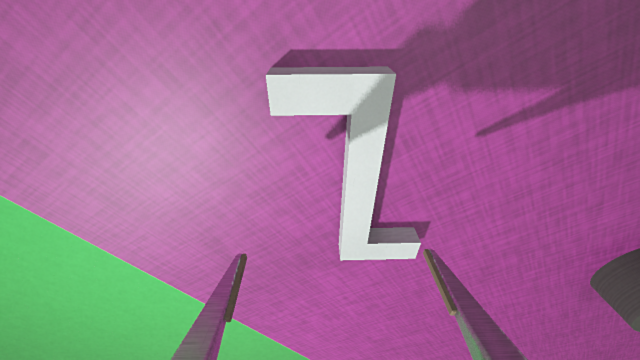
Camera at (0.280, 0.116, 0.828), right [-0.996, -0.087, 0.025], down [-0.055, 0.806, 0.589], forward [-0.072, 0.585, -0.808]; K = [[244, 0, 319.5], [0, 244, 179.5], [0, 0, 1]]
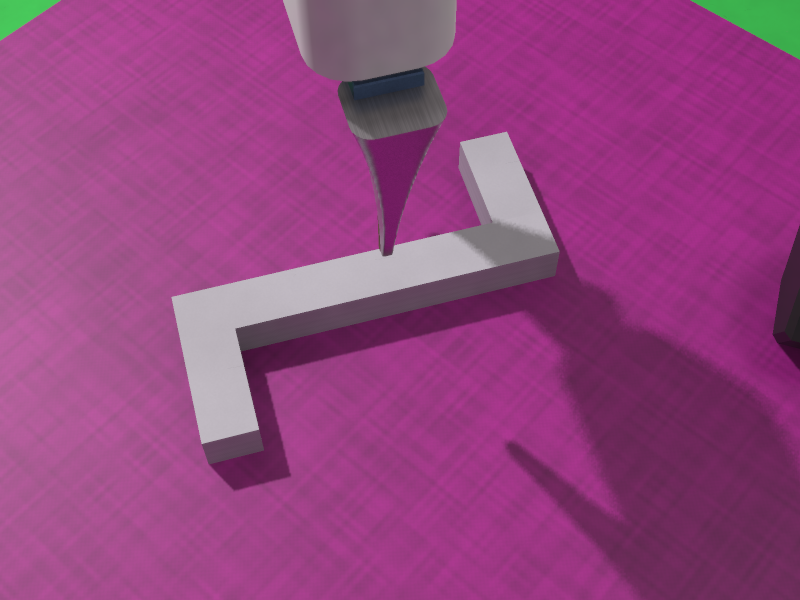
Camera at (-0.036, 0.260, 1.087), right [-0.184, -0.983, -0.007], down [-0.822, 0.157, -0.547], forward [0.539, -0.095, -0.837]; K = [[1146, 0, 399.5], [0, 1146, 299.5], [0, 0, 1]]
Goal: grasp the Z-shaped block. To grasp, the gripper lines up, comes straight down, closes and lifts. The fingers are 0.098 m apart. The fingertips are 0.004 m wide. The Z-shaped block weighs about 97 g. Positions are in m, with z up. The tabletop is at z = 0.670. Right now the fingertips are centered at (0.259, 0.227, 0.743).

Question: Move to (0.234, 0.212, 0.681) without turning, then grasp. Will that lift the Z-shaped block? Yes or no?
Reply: Yes

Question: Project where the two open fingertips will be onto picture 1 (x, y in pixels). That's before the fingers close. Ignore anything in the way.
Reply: (297, 172) and (431, 169)
